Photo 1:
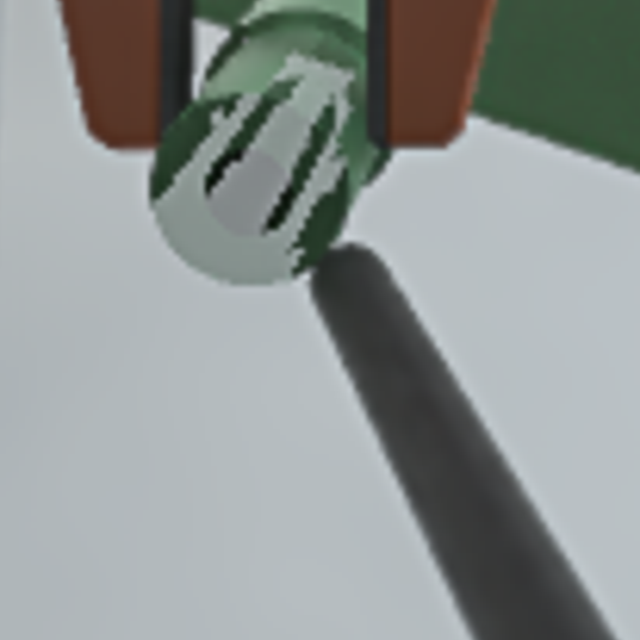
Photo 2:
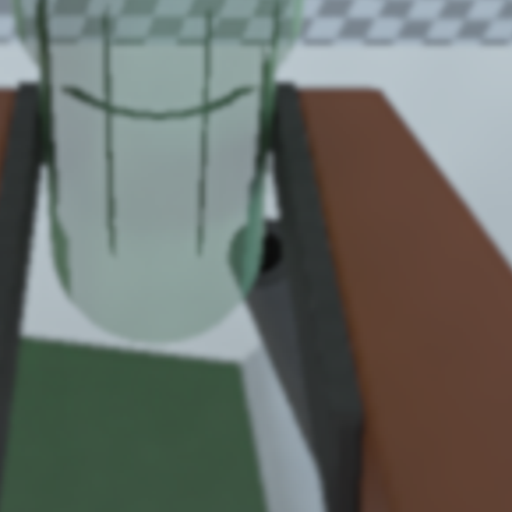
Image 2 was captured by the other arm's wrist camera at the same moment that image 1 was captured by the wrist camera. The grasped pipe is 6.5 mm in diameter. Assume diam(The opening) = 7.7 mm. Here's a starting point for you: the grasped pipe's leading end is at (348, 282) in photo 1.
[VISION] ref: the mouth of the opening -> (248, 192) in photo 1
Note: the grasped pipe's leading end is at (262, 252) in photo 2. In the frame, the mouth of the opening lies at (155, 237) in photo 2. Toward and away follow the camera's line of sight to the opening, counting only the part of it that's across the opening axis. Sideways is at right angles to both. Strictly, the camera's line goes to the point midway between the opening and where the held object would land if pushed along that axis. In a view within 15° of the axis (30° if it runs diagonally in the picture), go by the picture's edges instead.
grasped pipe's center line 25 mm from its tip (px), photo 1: (403, 382)
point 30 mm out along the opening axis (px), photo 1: (173, 312)
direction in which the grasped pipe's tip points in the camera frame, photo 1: [-0.28, -0.16, 0.95]
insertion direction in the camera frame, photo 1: [0.00, -0.20, 0.98]
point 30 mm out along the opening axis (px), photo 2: (154, 423)
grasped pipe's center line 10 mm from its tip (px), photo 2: (287, 315)
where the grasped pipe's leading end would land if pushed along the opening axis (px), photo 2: (268, 183)
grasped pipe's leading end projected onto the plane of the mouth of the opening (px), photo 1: (364, 244)

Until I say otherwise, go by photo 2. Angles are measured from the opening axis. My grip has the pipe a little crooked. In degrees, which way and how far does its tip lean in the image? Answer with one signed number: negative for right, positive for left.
16.4°

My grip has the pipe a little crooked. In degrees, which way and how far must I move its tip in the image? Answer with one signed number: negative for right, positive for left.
-16.4°

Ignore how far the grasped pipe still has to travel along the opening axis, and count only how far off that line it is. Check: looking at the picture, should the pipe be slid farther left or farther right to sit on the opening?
Farther left

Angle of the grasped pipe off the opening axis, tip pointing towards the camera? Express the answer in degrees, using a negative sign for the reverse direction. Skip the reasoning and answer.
-0.3

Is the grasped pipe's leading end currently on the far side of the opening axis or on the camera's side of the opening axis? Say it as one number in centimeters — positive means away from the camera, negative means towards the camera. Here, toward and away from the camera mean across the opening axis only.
0.6

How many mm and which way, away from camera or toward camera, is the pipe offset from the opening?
6 mm away from the camera.

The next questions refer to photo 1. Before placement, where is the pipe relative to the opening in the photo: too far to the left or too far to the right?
It's too far to the right.

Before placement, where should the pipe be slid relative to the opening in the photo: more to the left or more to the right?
It should be slid more to the left.
